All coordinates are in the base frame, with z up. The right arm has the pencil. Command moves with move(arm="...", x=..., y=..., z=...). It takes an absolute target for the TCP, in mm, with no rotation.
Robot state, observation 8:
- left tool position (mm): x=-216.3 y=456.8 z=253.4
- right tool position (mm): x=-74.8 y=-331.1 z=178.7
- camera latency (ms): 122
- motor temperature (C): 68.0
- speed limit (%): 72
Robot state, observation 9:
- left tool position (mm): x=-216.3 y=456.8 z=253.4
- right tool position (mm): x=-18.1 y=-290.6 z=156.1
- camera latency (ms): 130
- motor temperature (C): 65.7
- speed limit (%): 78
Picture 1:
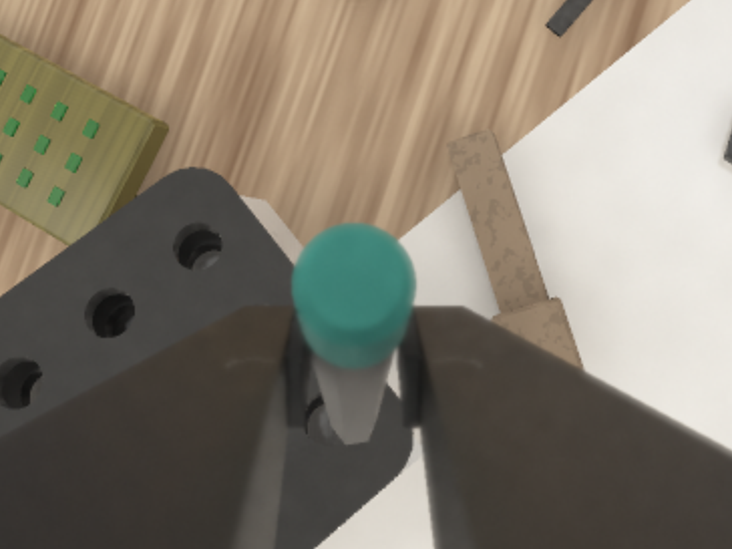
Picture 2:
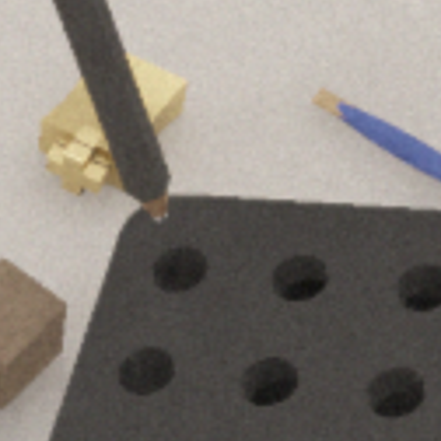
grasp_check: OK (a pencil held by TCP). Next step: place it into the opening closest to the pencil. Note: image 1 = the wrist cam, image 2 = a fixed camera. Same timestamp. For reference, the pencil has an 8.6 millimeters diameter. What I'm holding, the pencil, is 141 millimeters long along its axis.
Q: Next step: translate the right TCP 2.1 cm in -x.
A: move(arm="right", x=-39.1, y=-290.6, z=156.1)
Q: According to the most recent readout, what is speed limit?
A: 78%
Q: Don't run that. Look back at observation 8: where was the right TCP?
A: x=-74.8 y=-331.1 z=178.7
